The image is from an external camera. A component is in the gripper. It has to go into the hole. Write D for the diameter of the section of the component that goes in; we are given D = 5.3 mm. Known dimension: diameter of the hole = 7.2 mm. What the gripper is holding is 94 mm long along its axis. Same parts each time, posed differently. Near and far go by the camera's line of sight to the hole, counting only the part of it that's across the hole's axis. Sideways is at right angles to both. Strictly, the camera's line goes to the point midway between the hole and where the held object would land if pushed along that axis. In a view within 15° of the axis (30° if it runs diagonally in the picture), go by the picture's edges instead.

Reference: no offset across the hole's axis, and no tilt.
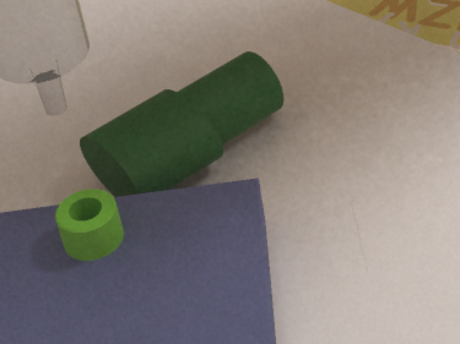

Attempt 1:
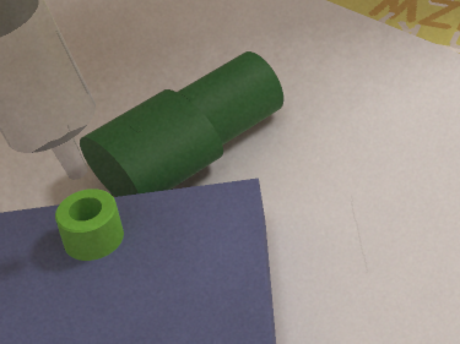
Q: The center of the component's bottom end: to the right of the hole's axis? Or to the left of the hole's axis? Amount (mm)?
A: 0.7 mm right
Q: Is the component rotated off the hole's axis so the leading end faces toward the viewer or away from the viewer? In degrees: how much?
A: 6.1° toward
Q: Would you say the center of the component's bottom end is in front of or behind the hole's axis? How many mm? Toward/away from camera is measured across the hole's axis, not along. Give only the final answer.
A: 0.5 mm in front
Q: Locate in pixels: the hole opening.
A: (85, 209)

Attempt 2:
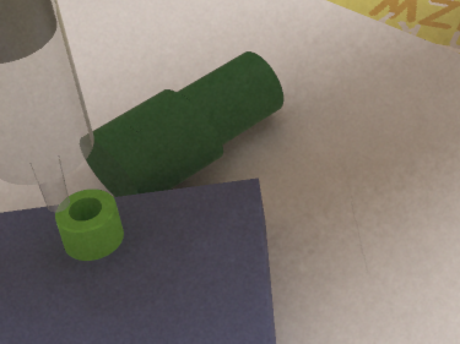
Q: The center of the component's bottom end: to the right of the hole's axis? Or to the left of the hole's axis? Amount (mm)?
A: 4.8 mm left
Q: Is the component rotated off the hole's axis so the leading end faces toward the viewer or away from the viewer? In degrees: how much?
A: 0.0°
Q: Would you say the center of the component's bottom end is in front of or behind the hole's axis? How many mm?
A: 21.5 mm in front
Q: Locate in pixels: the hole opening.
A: (85, 209)

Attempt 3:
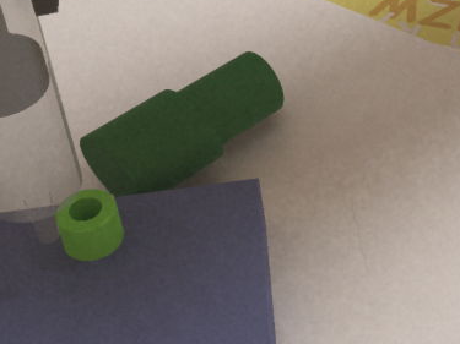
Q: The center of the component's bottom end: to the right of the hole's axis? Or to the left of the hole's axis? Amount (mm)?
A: 8.7 mm left
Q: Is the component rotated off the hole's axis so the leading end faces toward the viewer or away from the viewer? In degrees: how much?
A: 1.6° away
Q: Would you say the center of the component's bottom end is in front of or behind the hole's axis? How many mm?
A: 8.6 mm in front
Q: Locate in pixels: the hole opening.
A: (85, 209)

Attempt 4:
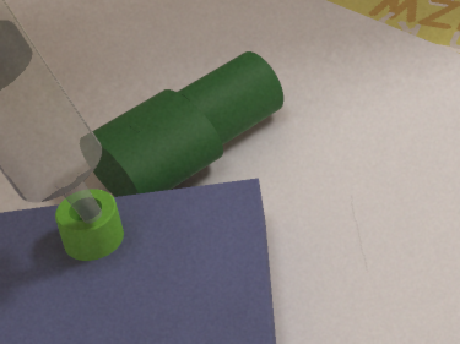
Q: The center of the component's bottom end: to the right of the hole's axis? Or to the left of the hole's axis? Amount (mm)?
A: 1.1 mm right
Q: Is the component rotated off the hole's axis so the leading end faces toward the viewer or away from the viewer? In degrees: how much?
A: 8.1° toward
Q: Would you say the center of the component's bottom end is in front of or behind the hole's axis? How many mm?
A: 5.3 mm in front
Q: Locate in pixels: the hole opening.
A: (85, 209)

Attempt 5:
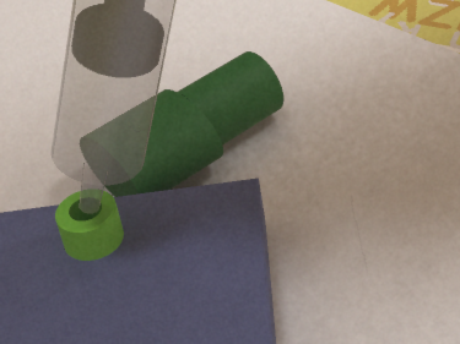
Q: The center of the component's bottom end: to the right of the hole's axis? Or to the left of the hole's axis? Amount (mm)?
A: 0.9 mm right
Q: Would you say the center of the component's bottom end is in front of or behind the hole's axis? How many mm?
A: 1.2 mm in front
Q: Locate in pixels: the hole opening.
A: (85, 209)

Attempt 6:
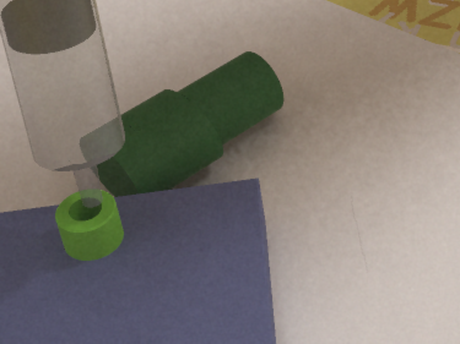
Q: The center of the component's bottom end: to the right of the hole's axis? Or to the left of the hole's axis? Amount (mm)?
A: 1.9 mm right
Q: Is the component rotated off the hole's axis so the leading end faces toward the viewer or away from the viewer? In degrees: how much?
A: 9.2° toward
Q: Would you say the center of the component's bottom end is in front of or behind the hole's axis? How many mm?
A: 1.8 mm in front
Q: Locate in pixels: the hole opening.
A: (85, 209)
